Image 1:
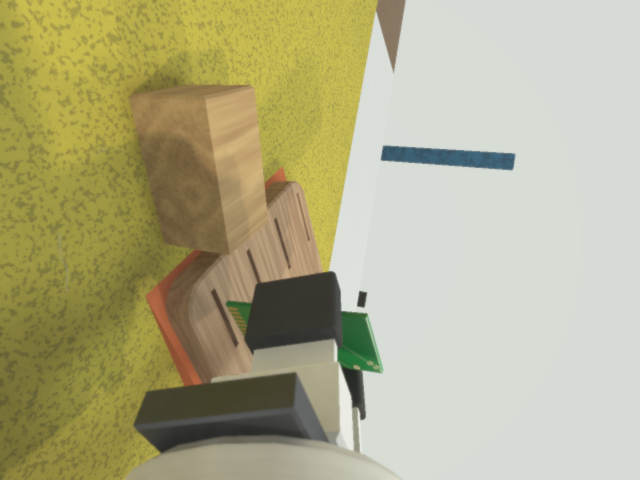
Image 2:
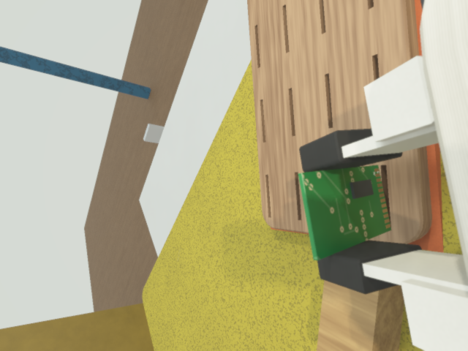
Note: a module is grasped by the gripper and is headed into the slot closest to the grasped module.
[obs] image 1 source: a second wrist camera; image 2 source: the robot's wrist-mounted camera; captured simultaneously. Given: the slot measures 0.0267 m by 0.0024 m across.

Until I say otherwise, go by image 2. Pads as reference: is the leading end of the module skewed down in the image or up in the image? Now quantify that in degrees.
Up, 2°

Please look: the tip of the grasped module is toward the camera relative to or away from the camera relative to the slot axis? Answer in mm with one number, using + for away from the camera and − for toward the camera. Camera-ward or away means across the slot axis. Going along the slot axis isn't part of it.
-3

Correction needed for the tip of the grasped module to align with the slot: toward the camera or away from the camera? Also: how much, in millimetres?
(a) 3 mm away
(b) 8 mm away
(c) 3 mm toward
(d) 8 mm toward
a

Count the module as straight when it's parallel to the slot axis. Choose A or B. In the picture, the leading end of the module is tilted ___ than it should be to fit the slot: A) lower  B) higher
B

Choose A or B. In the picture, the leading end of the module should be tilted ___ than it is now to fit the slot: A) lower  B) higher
A

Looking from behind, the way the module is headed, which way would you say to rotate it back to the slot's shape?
Clockwise.

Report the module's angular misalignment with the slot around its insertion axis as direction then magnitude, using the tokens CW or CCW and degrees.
CCW 6

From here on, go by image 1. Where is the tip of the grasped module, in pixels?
(241, 328)

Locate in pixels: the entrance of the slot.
(225, 319)

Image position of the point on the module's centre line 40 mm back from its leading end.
(352, 342)

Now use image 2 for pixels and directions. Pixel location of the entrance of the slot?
(385, 196)

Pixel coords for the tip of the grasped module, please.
(383, 197)

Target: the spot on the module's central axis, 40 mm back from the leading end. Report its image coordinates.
(321, 212)

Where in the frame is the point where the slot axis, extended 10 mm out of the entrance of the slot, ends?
(373, 198)

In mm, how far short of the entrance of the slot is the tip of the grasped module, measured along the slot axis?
8 mm

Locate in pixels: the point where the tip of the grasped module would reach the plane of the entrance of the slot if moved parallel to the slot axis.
(392, 195)

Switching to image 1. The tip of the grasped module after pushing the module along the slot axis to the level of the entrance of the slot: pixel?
(221, 325)
